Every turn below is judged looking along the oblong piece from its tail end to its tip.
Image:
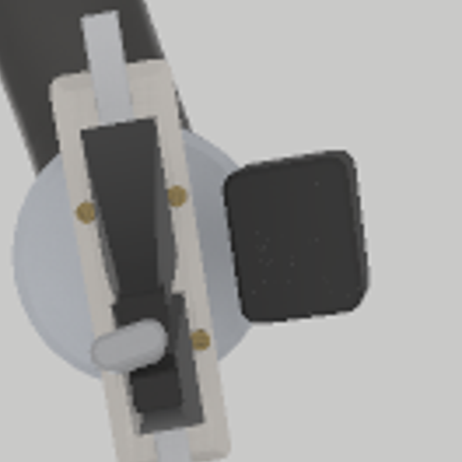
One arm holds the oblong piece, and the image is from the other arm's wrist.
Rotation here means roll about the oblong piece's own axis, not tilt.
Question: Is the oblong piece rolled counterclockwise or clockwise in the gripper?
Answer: clockwise
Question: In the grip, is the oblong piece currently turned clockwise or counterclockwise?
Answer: clockwise
